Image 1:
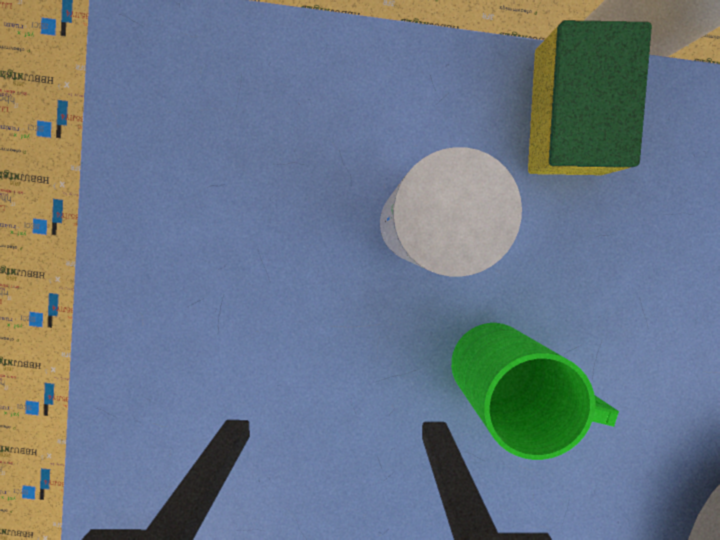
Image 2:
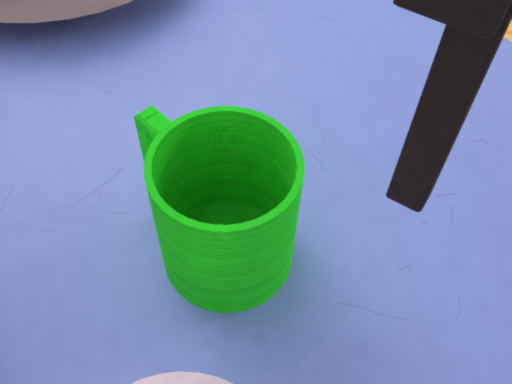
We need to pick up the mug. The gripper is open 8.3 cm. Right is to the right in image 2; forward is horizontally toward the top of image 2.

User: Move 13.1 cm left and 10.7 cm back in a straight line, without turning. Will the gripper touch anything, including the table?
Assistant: No
